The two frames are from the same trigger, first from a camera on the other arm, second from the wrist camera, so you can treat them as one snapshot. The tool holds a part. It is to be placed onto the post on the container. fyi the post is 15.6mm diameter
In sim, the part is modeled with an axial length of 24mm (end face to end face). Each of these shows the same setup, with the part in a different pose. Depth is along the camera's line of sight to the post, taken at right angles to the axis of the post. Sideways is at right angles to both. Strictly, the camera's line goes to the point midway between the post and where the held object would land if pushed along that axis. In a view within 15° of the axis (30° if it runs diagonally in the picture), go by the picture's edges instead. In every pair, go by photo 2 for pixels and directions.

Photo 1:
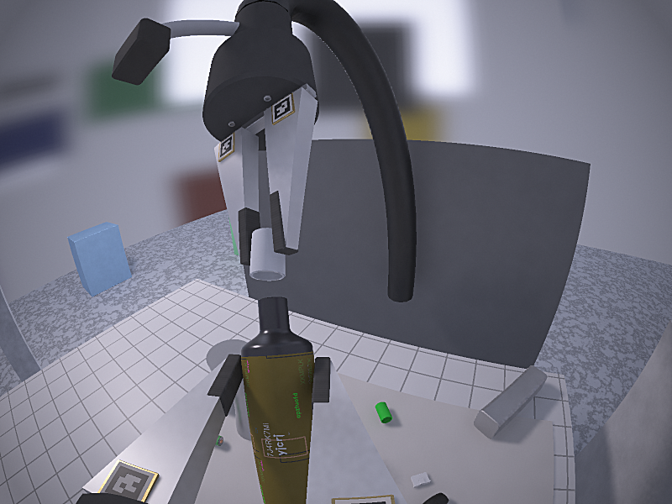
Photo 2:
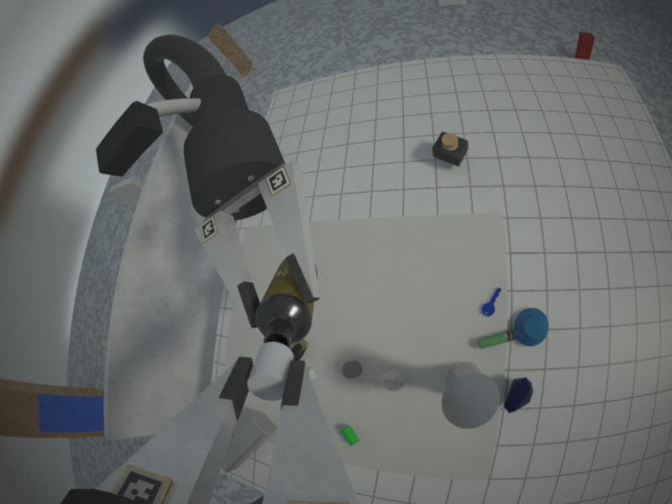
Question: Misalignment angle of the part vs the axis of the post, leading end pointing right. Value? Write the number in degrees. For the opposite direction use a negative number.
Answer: 0.4
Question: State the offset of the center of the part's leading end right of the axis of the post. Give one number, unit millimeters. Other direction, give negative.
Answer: 1.5
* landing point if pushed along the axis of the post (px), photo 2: (279, 342)
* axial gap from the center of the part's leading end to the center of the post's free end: 13.0 mm

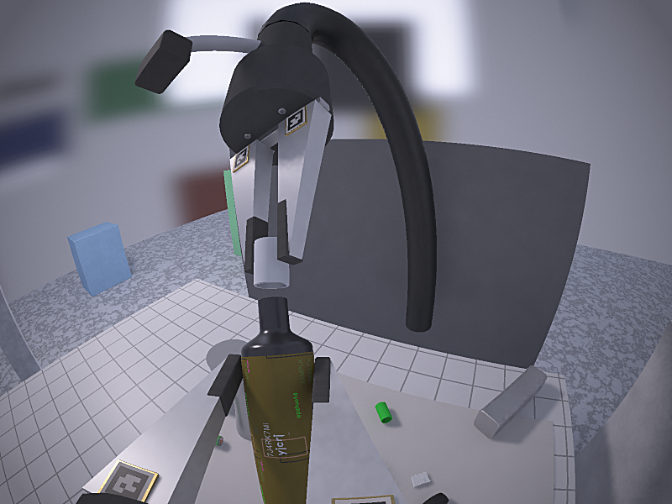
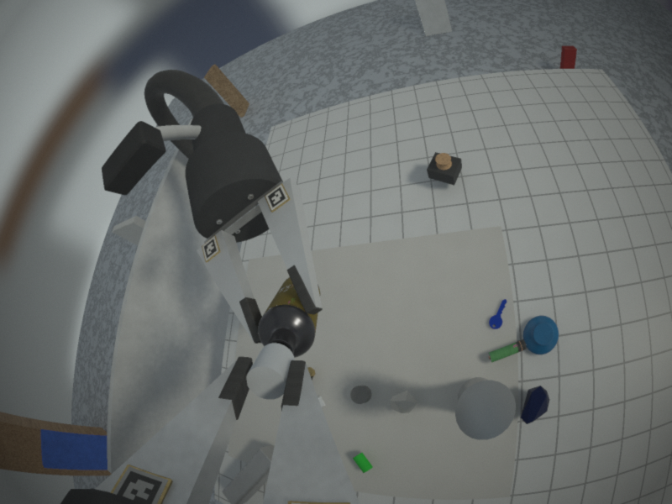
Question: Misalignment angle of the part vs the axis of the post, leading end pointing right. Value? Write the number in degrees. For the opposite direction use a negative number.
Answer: 2.7
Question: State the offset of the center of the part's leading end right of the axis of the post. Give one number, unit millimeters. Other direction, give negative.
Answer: -0.1
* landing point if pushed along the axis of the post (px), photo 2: (279, 352)
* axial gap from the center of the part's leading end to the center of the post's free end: 7.4 mm

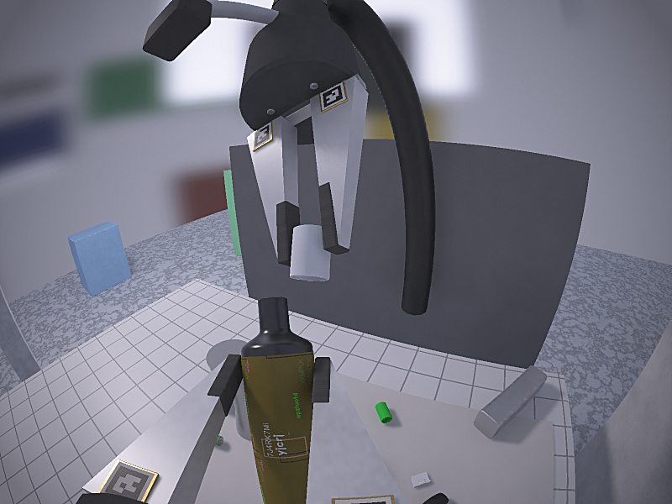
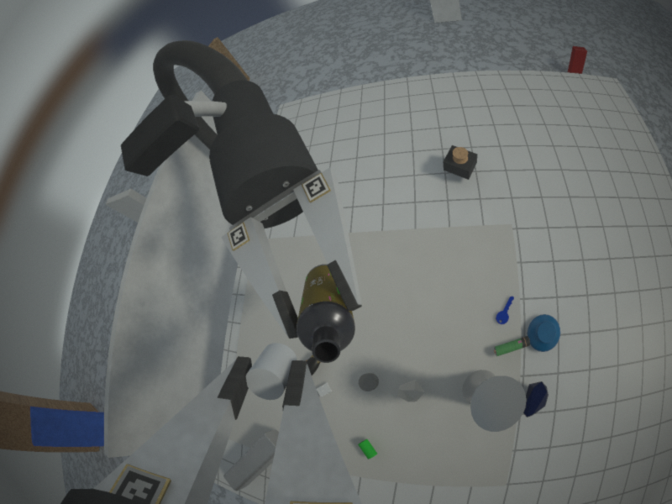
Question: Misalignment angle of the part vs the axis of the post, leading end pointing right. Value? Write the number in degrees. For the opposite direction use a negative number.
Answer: 10.5
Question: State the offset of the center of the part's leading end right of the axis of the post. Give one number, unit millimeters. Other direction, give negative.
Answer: -24.3
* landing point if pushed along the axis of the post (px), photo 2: (281, 351)
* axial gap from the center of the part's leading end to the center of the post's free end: 6.2 mm

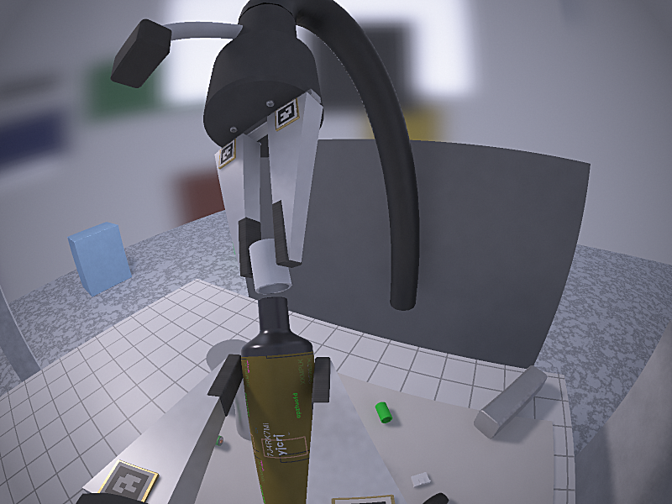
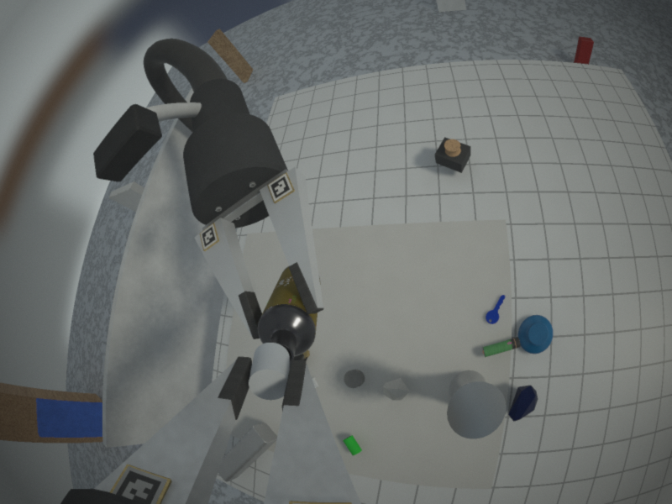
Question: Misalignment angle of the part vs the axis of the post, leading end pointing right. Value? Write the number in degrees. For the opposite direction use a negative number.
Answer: -6.4
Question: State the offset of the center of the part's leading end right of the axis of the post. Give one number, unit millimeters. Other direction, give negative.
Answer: -4.1
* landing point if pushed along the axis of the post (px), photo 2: (273, 352)
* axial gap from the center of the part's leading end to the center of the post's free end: 4.8 mm

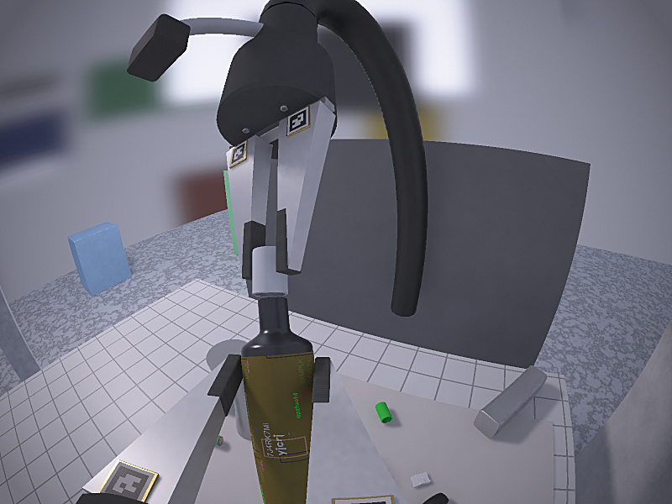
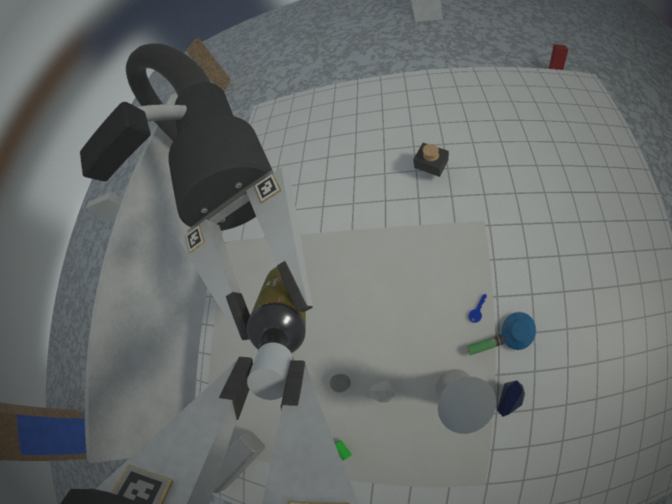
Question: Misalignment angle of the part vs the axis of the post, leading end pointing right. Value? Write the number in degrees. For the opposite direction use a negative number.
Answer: 3.9
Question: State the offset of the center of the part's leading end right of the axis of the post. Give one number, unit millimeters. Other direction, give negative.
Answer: 1.9
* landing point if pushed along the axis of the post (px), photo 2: (275, 354)
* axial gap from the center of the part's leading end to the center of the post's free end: 3.0 mm
